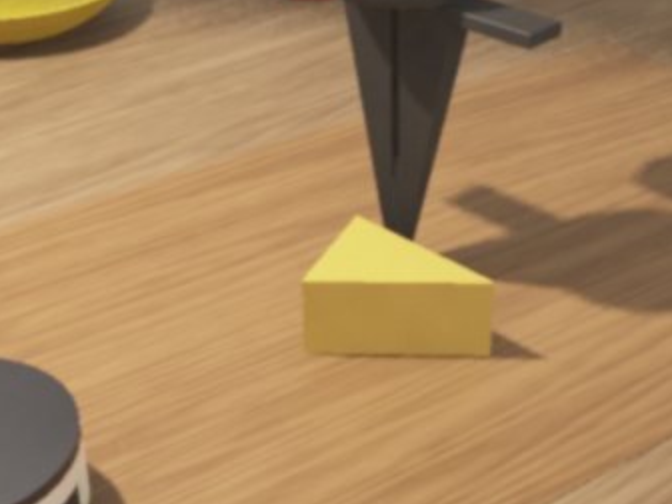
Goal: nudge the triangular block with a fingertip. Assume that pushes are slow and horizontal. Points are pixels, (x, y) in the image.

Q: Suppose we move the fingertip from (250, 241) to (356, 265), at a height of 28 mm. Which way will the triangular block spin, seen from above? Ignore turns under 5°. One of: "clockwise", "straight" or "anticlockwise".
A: straight
